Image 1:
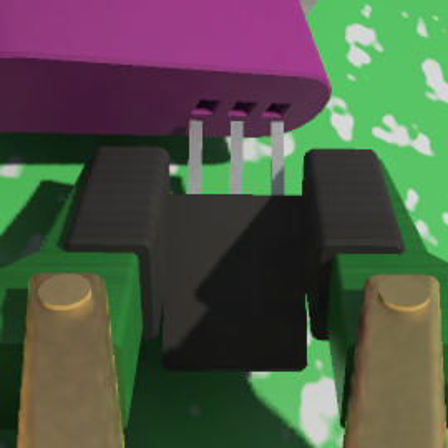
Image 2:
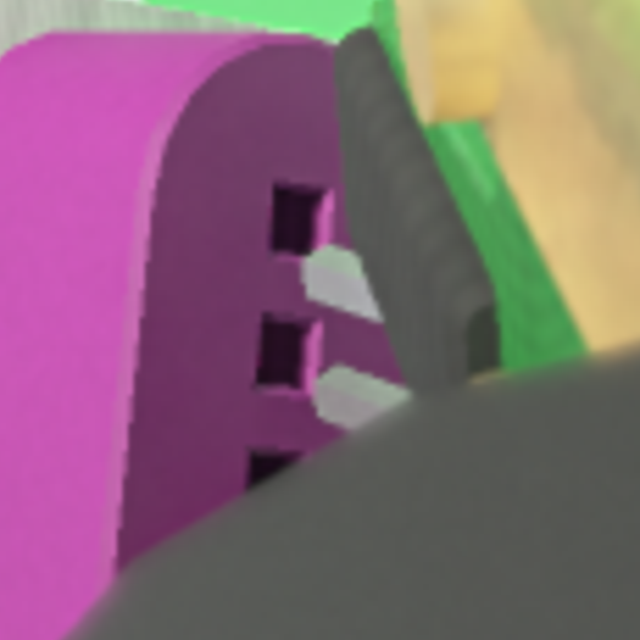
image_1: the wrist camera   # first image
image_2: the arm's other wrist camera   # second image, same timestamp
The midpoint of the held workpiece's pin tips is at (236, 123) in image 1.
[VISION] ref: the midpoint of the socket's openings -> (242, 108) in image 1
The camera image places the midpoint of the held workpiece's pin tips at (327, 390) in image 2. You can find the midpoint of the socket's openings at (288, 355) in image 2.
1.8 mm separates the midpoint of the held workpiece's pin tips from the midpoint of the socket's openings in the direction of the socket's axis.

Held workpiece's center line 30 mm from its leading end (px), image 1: (234, 368)
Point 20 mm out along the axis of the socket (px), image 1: (286, 251)
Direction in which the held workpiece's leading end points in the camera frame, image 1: [0.00, -0.96, 0.29]
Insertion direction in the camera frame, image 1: [-0.27, -0.86, 0.43]
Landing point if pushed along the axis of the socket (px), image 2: (298, 385)
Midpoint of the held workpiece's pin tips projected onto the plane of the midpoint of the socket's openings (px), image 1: (233, 111)
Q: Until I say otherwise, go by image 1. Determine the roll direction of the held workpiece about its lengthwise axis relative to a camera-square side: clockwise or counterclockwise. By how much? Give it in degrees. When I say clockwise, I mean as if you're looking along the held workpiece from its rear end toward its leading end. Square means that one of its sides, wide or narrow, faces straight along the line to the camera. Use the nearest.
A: 0.0 degrees
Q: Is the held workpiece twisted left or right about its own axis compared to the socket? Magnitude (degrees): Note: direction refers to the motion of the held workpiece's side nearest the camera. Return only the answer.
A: Left, 26.9 degrees
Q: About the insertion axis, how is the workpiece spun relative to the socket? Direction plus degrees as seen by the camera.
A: CCW 26.9°
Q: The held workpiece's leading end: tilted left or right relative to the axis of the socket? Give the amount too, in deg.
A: Right, 16.4 degrees
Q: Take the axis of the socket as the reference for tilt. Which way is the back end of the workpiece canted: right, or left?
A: It's canted left.
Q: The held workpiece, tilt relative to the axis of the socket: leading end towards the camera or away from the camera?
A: Towards
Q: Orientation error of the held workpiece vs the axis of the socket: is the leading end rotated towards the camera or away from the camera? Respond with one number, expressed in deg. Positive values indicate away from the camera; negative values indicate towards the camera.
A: -8.1
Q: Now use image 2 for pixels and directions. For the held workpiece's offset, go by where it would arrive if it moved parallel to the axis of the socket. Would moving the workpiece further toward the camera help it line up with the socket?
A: Yes
